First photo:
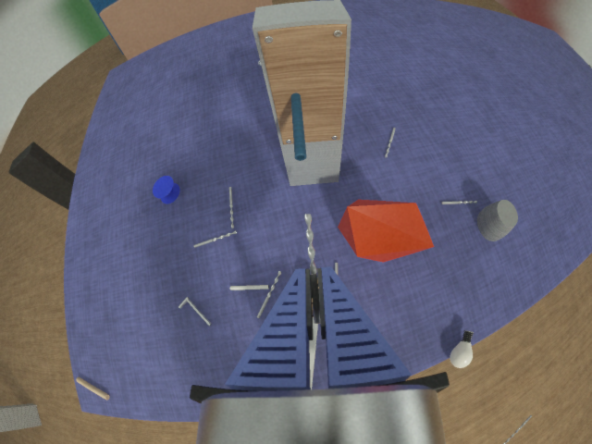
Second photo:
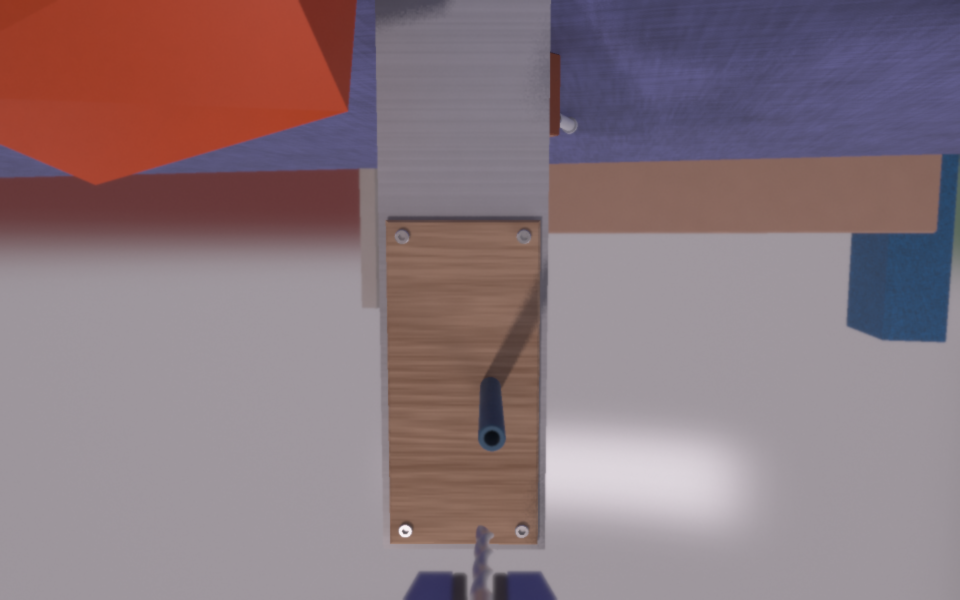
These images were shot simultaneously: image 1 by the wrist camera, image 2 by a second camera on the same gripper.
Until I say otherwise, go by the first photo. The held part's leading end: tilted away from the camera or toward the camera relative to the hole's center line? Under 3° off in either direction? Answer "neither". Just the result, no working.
Toward
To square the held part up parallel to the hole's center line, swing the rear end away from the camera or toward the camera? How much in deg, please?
7.2° toward
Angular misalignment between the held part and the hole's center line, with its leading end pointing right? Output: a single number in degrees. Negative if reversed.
-1.1
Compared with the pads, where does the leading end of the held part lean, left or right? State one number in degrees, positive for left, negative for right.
+1.5
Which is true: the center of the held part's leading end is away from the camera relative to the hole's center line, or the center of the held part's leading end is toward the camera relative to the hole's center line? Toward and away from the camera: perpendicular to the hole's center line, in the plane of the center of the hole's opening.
Toward
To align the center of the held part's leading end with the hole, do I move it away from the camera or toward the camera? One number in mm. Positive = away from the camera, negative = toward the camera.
+5.8
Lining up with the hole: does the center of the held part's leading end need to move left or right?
Left
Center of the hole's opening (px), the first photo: [300, 157]
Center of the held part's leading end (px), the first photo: [307, 214]
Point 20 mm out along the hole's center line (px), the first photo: [303, 187]
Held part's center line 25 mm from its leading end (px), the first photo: [312, 265]
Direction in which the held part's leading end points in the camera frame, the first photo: [-0.08, -0.97, 0.23]
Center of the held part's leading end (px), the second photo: [485, 531]
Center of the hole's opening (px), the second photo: [491, 438]
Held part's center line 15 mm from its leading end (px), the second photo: [483, 562]
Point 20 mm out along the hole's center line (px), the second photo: [492, 467]
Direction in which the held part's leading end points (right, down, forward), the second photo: [0.03, 0.03, 1.00]
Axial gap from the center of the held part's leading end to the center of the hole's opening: 38.1 mm
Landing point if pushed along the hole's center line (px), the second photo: [485, 461]
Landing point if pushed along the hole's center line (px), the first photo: [302, 151]
